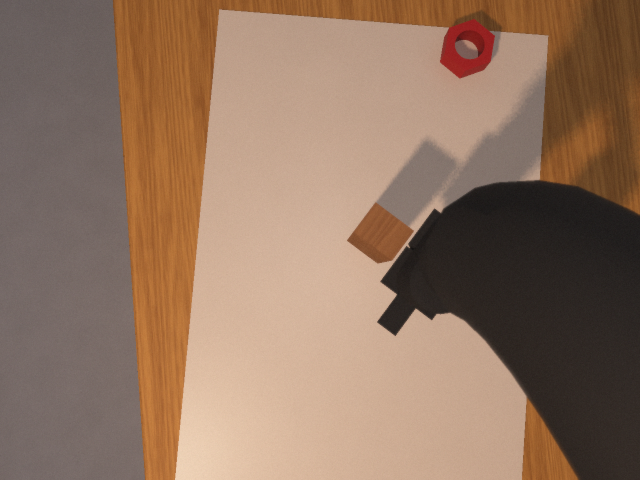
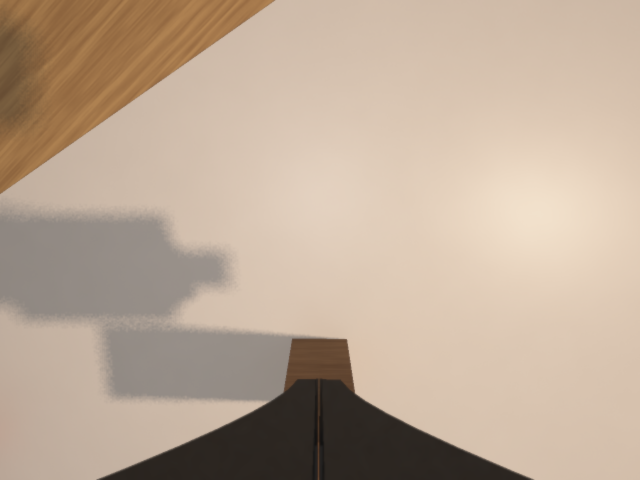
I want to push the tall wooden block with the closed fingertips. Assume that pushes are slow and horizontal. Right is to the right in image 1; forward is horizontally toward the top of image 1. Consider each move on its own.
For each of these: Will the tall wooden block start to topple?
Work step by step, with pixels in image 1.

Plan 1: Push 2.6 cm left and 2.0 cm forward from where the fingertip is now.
Center of mass: [376, 236]
Path: [421, 265] to [385, 237]
The push is 7.5 cm up, and the edge of the base is 1.6 cm past the center of mass.
Tipping takes table friction over about 0.2, and most tables have more.
Answer: Yes.

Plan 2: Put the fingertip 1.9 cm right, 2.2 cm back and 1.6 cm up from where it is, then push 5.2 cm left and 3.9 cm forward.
Center of mass: [376, 236]
Path: [453, 297] to [378, 240]
The push is 9.1 cm up, and the edge of the base is 1.7 cm past the center of mass.
Tipping takes table friction over about 0.2, and most tables have more.
Answer: Yes.
